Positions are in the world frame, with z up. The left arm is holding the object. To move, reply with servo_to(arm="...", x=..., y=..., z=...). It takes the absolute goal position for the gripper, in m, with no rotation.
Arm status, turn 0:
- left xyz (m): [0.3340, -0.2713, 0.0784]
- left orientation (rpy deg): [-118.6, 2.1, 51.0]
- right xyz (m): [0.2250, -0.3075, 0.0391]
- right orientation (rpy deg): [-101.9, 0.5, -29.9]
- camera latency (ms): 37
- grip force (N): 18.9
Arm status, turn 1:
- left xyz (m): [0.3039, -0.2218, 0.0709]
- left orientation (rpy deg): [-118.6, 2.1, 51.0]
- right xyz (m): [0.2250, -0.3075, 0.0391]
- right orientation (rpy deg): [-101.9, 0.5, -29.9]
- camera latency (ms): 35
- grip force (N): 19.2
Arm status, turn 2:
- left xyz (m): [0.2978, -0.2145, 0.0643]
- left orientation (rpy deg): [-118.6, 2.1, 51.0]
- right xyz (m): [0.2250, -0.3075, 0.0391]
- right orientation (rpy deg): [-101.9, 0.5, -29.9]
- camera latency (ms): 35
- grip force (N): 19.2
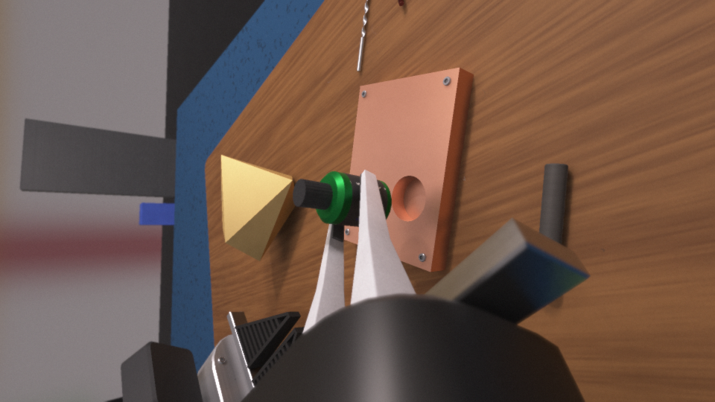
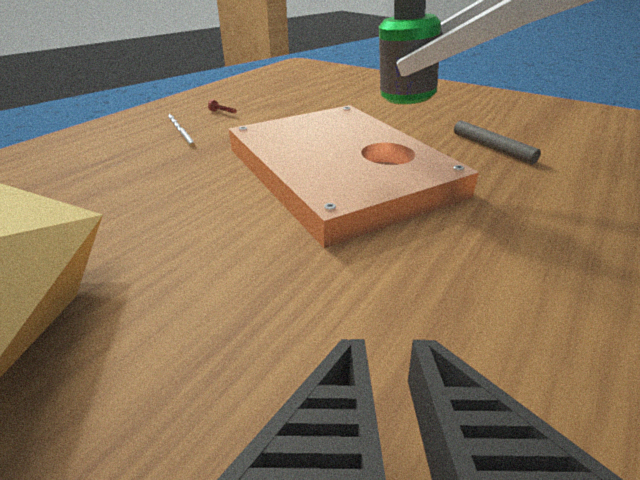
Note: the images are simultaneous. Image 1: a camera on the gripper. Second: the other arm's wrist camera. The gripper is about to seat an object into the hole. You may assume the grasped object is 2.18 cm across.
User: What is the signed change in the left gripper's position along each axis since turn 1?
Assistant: [-0.0061, 0.0073, -0.0066]
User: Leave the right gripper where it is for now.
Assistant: servo_to(arm="right", x=0.2250, y=-0.3075, z=0.0391)
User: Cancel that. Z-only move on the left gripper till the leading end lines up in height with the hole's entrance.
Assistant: servo_to(arm="left", x=0.2978, y=-0.2145, z=0.0404)
